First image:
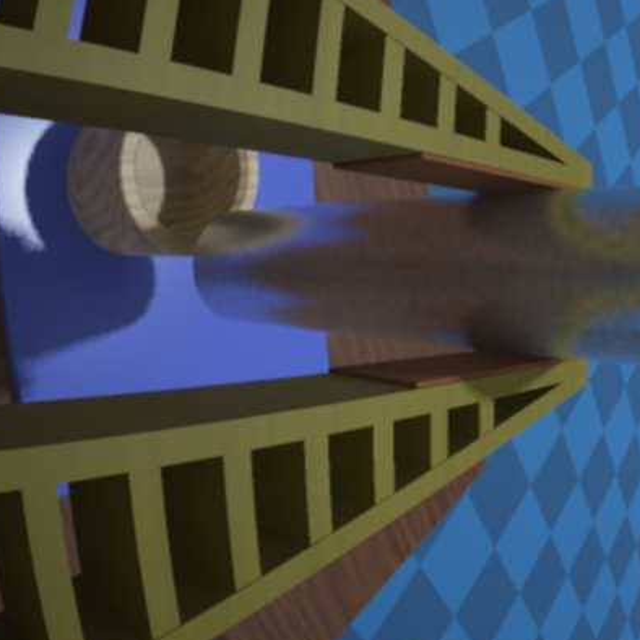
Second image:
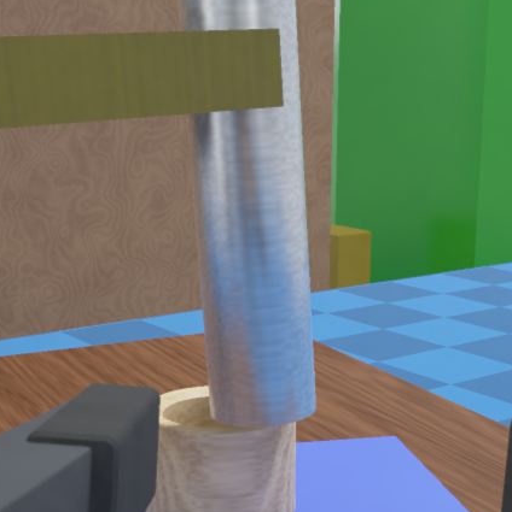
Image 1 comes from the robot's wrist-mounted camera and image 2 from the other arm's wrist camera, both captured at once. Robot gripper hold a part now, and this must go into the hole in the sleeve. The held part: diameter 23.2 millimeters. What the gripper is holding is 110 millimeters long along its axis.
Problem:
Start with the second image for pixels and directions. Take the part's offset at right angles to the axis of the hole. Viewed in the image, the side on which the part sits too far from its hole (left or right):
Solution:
Right

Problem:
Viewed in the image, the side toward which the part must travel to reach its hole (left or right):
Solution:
Left

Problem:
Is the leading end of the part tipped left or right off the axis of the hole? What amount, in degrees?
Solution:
Right, 3.8°

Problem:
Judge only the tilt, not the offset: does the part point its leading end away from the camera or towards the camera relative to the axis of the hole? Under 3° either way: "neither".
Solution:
neither

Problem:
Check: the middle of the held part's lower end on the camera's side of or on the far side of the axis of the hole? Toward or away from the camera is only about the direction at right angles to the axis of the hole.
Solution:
Camera's side

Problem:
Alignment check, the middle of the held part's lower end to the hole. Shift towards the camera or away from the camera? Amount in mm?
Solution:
Away, 19 mm
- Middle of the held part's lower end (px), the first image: [239, 265]
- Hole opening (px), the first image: [194, 169]
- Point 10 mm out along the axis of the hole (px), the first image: [220, 165]
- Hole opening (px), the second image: [220, 407]
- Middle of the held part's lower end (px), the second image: [263, 409]
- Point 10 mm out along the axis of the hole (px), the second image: [219, 366]
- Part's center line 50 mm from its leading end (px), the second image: [248, 181]
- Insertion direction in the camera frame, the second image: [-0.01, 0.96, 0.26]
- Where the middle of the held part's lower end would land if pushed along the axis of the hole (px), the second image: [263, 433]
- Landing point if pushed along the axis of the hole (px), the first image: [224, 265]

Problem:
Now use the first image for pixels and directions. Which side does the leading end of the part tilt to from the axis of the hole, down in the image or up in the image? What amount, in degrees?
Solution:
Down, 0.5°

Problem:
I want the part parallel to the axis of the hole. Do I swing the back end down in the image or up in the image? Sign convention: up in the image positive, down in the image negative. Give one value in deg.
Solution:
-0.5
